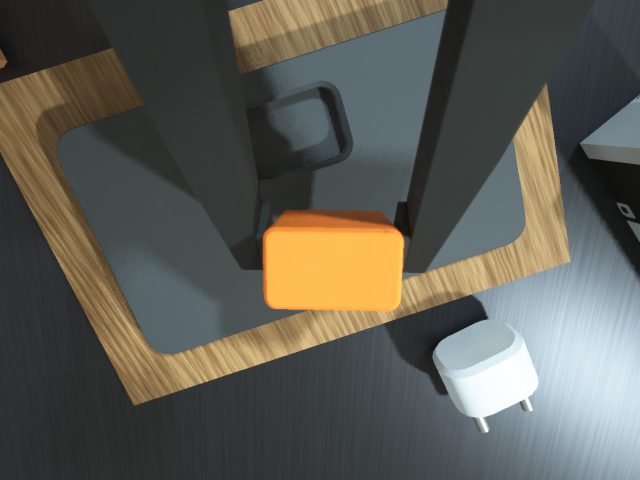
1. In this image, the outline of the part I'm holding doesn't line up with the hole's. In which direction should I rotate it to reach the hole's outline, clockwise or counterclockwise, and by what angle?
Counterclockwise, 18°.
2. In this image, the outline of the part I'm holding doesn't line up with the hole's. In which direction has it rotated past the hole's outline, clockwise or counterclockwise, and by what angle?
Clockwise, 18°.
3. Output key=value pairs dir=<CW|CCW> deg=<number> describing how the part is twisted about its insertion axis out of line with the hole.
dir=CW deg=18
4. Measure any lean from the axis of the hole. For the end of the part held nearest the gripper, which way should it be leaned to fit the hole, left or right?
right
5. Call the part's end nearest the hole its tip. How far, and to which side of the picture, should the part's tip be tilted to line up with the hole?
8° to the left
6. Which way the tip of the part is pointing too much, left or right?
It points too much to the right.
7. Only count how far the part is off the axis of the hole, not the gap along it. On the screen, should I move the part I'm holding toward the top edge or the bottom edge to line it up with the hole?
top
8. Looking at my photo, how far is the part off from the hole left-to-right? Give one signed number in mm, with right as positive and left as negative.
+11.4 mm
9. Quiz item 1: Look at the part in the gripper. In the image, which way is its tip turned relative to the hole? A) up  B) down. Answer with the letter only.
B
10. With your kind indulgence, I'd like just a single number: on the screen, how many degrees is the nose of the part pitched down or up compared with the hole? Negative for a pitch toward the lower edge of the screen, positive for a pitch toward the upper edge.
-5°
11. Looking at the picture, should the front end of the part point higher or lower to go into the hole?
higher
